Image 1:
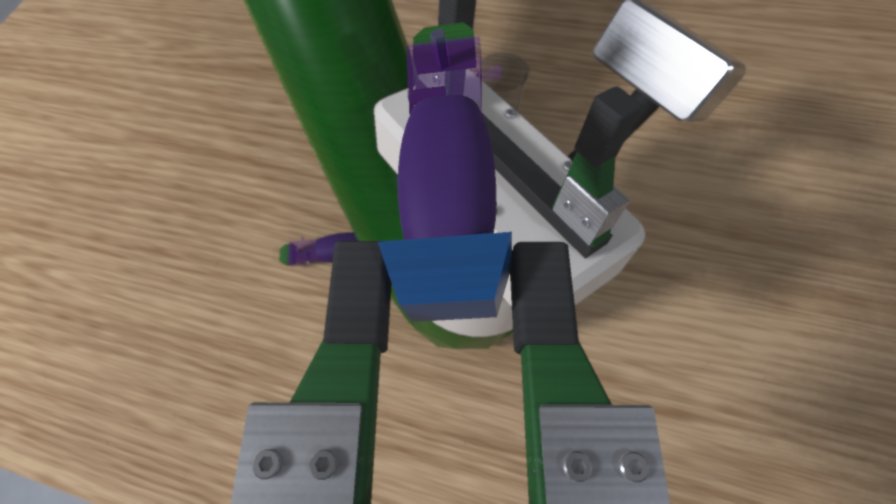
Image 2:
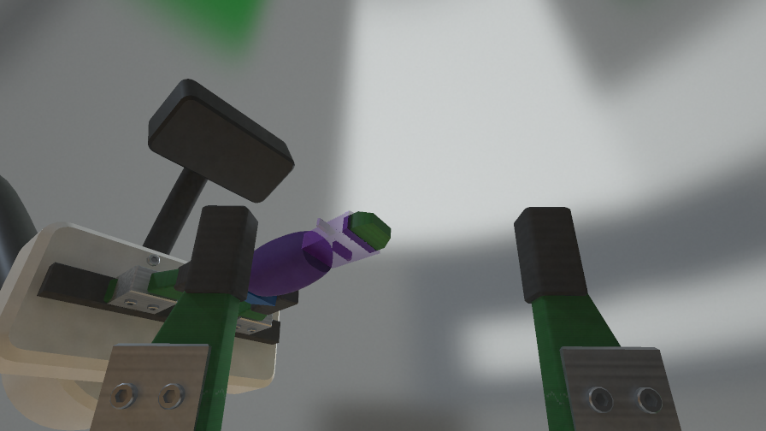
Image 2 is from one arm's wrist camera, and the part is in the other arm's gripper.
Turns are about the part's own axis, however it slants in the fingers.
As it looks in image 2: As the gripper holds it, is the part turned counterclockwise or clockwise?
Clockwise

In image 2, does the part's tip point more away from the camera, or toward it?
Toward

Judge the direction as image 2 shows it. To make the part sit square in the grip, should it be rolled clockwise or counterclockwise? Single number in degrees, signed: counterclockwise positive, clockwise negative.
7

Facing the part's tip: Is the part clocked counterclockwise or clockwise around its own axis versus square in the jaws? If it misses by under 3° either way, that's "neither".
Clockwise
